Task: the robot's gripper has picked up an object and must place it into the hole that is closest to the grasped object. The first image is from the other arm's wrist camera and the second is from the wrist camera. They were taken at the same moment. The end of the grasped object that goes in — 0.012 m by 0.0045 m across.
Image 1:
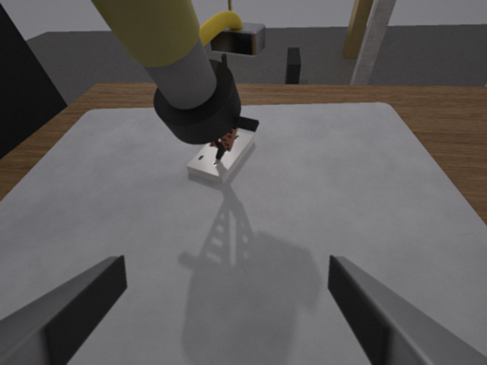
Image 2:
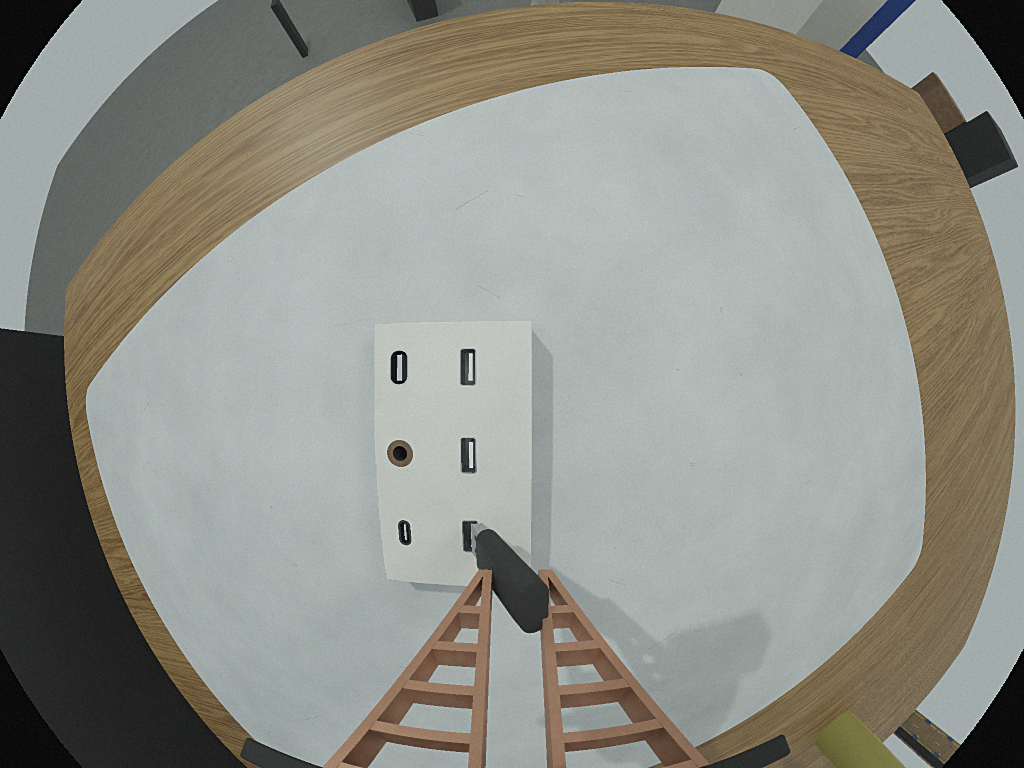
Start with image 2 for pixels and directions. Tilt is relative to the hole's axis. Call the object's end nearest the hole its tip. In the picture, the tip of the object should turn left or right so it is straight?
right
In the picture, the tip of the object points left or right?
left
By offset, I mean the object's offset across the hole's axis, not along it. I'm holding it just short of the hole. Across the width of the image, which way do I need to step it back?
To the left.
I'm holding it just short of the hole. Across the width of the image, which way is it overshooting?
To the right.
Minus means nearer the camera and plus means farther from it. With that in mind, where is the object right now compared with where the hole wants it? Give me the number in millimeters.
-1.2 mm
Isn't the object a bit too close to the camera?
Yes
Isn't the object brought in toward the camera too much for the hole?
Yes
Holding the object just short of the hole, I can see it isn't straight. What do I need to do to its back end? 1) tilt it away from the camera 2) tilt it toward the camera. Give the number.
1
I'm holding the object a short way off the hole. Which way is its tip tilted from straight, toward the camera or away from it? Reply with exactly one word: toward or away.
away
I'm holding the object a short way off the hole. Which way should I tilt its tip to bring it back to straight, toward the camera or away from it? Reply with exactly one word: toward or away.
toward
